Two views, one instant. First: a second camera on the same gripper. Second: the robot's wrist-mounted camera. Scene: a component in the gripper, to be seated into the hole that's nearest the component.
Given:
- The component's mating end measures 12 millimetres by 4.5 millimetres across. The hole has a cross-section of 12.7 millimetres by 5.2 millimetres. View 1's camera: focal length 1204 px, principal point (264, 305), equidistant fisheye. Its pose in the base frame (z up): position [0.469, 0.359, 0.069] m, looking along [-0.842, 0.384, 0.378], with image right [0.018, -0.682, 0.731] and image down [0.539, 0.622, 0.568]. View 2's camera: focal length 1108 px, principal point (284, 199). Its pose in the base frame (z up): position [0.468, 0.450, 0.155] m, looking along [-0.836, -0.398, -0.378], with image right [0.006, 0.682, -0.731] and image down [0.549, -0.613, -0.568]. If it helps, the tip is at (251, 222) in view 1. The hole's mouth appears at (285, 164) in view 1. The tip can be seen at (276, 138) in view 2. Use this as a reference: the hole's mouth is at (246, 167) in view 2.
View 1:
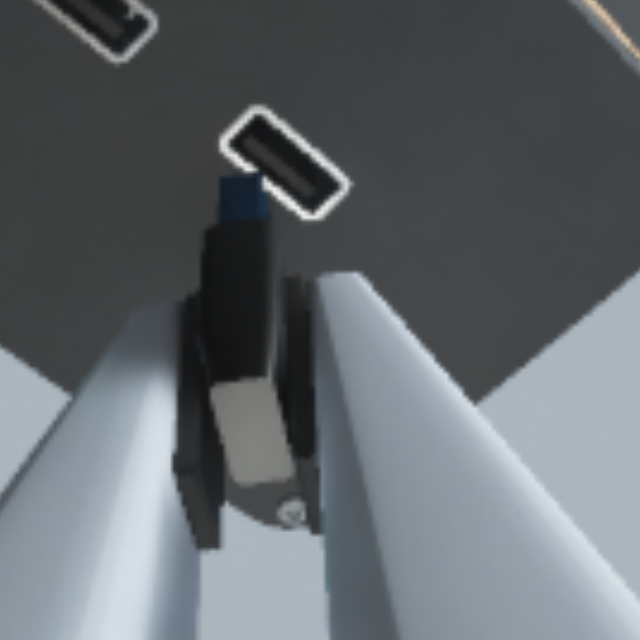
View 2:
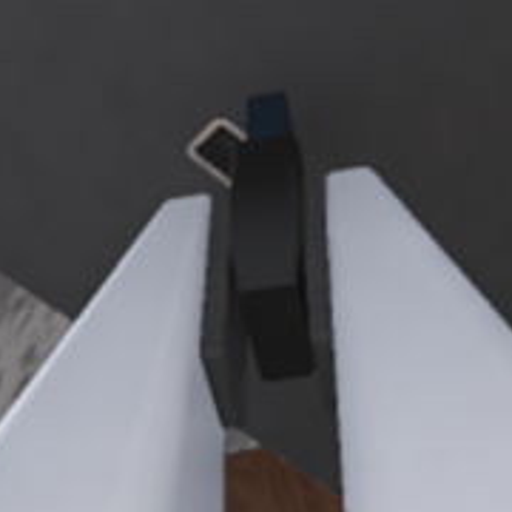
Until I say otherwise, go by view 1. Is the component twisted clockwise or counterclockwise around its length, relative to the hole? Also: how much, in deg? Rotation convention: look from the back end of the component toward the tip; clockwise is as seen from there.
36 degrees clockwise
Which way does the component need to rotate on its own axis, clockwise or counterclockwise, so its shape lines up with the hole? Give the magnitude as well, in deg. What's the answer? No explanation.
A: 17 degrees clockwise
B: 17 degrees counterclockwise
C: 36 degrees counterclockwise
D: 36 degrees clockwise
C
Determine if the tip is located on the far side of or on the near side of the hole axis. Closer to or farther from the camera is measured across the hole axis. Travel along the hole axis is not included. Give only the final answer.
Far side
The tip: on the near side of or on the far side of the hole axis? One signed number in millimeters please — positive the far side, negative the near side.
5.4
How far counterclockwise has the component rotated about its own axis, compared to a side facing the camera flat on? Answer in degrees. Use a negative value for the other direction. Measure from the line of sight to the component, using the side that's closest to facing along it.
11
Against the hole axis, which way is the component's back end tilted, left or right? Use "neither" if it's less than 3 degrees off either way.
neither
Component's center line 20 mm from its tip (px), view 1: (252, 329)
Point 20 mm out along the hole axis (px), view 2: (241, 268)
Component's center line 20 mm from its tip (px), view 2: (277, 237)
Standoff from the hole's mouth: 2.5 mm
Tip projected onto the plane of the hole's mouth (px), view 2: (276, 127)
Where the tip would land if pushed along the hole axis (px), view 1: (251, 211)
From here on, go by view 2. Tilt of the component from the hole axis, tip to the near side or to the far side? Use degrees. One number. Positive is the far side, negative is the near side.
0
